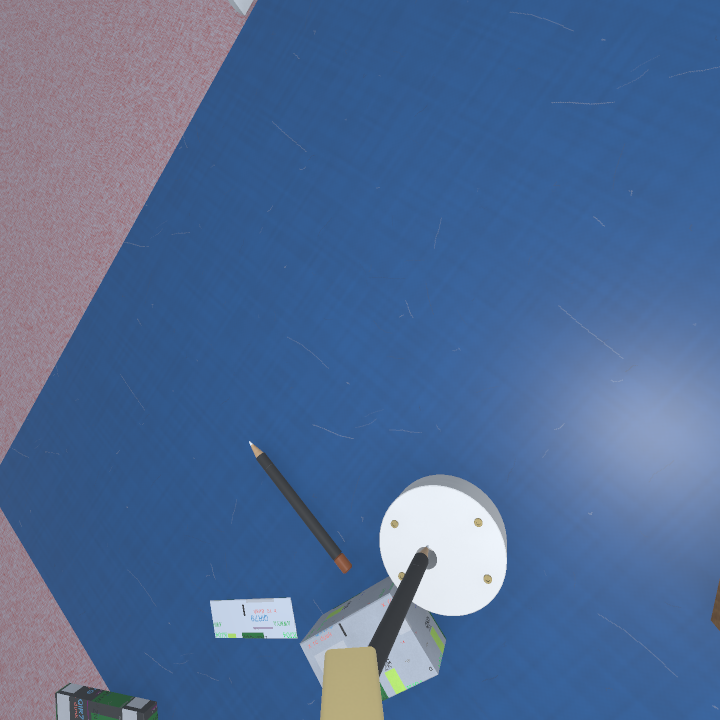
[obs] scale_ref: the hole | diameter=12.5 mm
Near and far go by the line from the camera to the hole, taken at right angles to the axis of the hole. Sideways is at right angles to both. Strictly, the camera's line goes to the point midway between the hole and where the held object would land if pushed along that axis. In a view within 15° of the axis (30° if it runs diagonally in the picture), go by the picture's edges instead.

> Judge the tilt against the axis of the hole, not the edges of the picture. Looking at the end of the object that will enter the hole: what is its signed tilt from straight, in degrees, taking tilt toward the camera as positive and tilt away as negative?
6°
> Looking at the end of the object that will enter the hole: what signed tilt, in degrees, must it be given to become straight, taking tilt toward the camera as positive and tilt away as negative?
-6°
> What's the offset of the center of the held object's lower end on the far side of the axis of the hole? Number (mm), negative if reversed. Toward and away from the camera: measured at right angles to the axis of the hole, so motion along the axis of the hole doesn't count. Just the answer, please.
-10
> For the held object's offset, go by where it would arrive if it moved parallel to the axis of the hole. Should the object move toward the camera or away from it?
away
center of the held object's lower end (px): (427, 545)
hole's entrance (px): (426, 558)
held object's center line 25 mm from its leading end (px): (415, 571)
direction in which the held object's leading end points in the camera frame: [0.39, -0.05, 0.92]
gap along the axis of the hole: 7 mm
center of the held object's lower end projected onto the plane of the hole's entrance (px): (430, 540)
